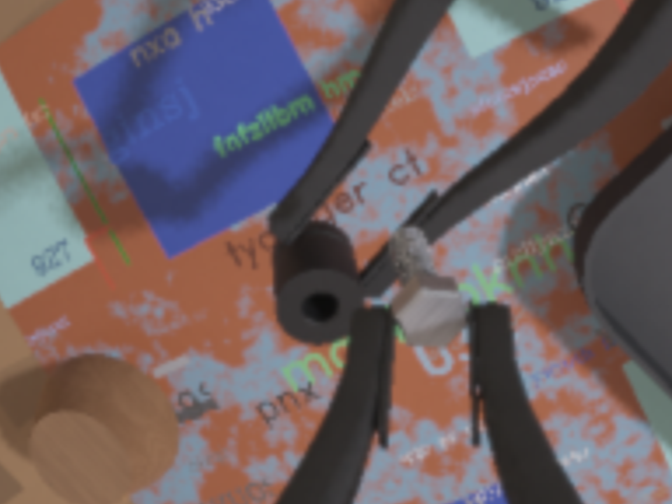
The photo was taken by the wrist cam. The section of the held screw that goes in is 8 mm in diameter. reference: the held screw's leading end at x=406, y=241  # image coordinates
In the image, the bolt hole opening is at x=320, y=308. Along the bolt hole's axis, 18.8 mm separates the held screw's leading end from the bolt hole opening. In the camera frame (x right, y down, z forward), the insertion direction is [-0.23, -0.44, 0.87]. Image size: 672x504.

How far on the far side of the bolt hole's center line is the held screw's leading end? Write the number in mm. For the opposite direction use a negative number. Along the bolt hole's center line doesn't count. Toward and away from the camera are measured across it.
-24.4
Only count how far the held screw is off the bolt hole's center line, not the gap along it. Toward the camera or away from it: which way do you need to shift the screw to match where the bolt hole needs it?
Away
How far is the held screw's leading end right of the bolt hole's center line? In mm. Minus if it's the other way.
22.1
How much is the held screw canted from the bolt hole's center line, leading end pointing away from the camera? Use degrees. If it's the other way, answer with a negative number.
0
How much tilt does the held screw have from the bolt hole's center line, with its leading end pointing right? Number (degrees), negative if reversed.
0
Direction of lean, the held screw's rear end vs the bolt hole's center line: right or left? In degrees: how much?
0°
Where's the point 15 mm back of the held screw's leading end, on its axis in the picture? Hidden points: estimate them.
x=419, y=279
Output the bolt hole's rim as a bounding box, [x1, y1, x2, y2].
[302, 293, 338, 323]
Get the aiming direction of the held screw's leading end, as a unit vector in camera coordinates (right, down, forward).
[-0.23, -0.44, 0.87]
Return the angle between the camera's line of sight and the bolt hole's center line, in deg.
34
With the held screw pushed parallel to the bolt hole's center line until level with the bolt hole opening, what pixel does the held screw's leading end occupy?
x=392, y=201
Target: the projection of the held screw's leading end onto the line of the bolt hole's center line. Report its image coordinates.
x=328, y=355
